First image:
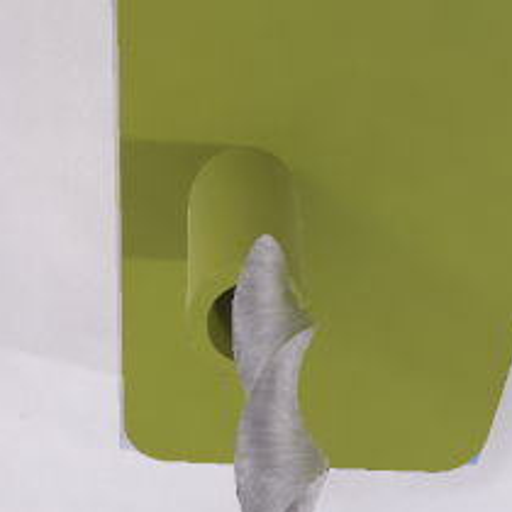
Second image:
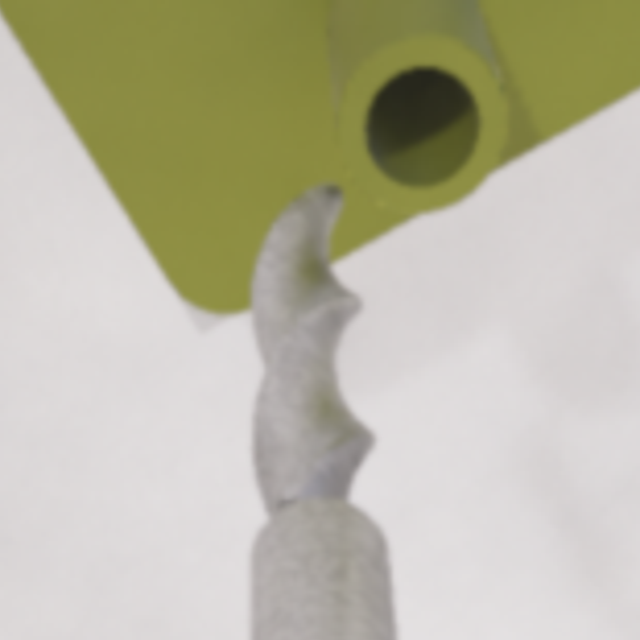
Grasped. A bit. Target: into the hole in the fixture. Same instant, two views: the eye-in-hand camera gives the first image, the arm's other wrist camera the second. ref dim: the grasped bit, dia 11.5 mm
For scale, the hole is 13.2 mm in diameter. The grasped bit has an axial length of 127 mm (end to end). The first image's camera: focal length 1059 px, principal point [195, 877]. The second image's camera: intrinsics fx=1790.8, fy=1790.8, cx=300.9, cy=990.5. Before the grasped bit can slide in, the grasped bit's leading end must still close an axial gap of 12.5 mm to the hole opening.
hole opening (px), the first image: [247, 324]
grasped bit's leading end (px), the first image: [270, 275]
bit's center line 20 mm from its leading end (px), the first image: [275, 360]
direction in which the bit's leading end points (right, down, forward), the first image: [0.00, -0.85, 0.52]
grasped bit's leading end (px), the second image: [303, 224]
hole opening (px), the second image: [422, 128]
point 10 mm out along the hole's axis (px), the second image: [428, 160]
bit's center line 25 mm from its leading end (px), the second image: [308, 321]
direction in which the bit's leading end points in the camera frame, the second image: [-0.02, -0.70, 0.72]
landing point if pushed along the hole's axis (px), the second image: [301, 182]
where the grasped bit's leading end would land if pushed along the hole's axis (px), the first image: [267, 227]

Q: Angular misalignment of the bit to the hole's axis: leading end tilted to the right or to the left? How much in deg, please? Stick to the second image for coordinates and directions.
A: 0.0°

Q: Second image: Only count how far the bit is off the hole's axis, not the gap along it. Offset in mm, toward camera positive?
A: -4 mm

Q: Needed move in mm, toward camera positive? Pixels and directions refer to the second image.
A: 4 mm

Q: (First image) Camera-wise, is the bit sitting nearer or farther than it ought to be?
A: nearer
